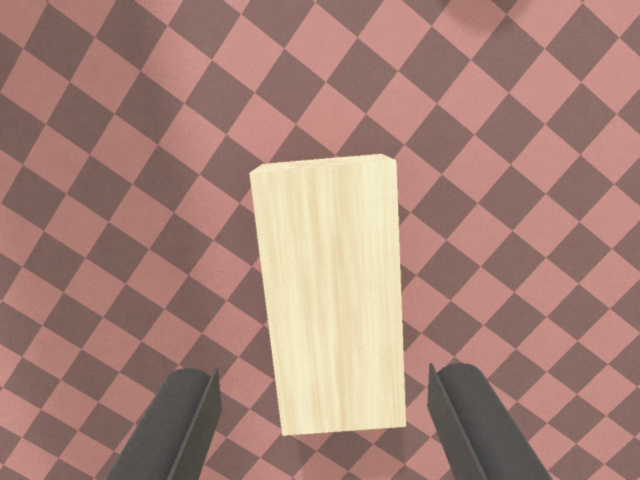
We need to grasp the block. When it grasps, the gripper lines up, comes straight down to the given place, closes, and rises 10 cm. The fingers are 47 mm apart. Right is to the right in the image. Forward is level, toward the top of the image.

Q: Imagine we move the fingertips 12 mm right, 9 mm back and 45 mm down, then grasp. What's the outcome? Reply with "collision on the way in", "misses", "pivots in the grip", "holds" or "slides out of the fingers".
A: collision on the way in

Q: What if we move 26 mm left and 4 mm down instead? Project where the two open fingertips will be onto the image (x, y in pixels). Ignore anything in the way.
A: (114, 379) and (314, 375)

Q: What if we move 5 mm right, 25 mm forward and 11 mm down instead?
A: (247, 267) and (447, 263)

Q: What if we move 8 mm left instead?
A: (182, 388) and (390, 385)
